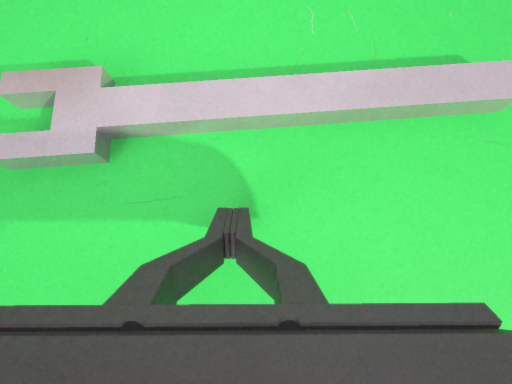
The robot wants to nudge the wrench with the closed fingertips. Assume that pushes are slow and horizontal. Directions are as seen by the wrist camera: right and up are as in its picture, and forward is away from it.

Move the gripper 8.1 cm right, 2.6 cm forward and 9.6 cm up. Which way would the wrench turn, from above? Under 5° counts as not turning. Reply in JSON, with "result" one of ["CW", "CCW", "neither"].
{"result": "CCW"}

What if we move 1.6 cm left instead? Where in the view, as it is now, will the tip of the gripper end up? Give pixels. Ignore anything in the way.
[196, 221]
